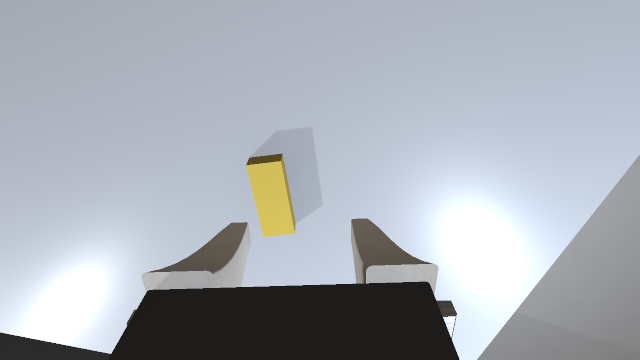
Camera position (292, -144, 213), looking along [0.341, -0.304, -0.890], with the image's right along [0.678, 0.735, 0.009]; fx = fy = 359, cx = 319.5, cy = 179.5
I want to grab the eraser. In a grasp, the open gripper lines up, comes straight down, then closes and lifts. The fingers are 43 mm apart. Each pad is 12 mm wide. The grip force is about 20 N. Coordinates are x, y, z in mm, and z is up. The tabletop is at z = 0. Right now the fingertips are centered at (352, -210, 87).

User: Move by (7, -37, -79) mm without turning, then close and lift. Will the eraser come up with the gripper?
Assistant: Yes.

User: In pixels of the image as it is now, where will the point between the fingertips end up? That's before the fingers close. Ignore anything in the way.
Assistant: (271, 198)

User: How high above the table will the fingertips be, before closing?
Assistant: 8 mm
